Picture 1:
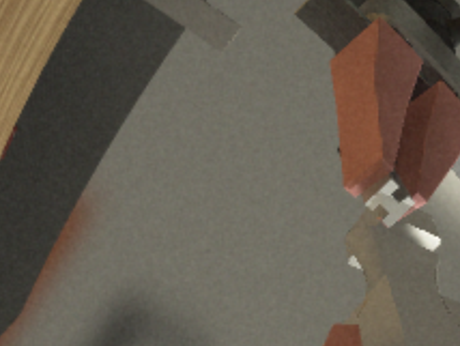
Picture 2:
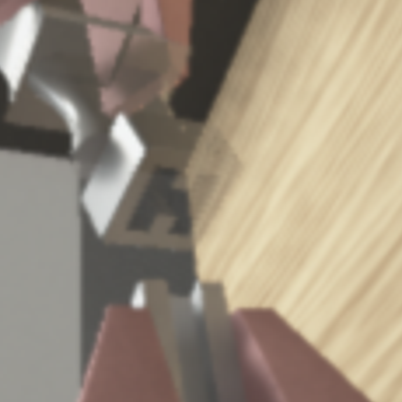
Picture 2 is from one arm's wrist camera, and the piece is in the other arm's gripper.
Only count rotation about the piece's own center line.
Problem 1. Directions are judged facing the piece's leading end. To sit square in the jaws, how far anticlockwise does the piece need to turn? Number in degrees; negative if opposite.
-25
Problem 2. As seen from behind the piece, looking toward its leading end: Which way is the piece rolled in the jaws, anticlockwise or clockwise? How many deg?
clockwise, 25°
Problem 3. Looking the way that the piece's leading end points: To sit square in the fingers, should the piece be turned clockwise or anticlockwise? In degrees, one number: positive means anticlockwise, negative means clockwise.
+25
